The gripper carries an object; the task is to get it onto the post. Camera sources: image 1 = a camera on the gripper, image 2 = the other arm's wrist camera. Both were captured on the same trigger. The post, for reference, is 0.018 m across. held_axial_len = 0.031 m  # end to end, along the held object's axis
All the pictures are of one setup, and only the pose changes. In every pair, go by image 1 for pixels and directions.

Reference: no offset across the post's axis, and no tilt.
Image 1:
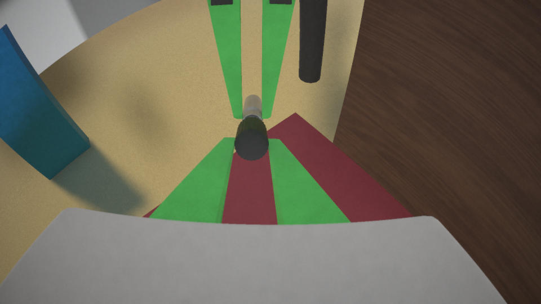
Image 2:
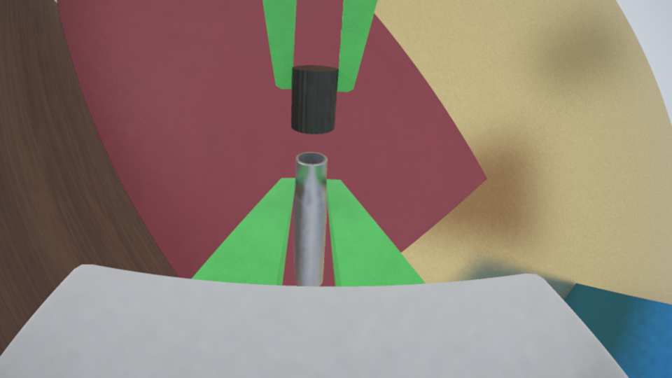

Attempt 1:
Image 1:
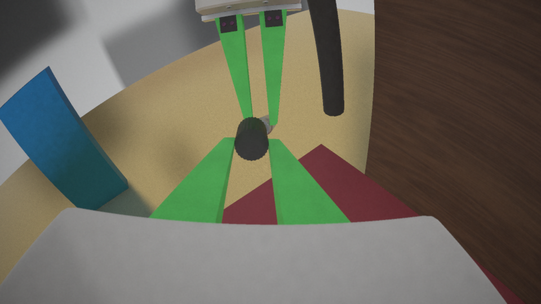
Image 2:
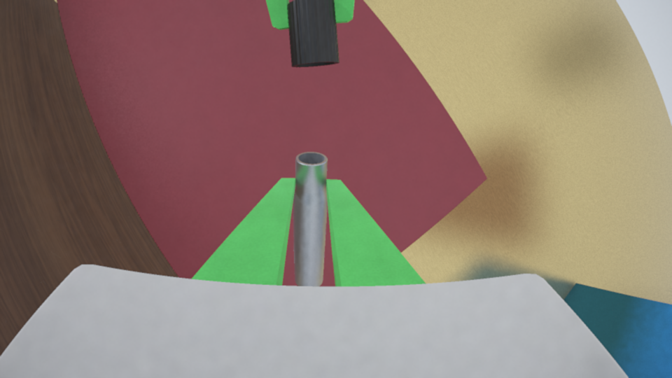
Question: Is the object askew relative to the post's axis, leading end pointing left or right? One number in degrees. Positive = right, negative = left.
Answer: -8.2
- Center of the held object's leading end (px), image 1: (251, 130)
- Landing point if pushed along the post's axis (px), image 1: (260, 125)

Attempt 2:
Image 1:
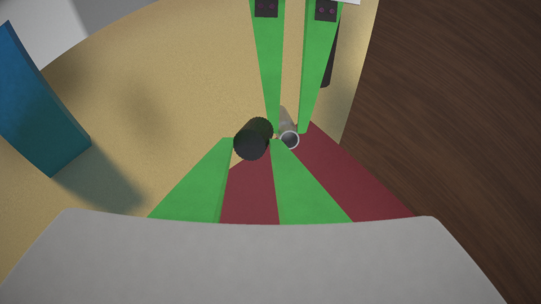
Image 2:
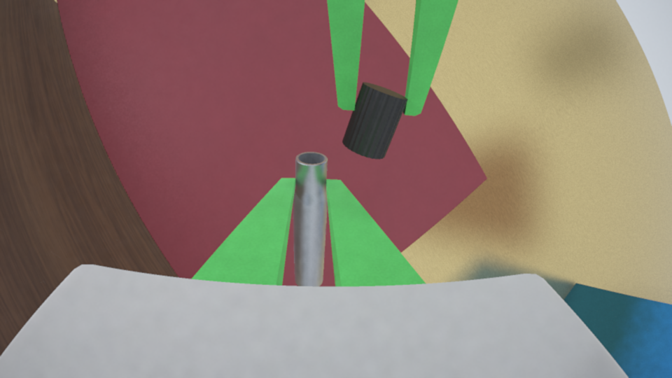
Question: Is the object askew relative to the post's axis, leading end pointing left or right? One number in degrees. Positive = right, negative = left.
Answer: +13.6
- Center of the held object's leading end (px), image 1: (259, 130)
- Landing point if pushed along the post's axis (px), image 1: (259, 126)
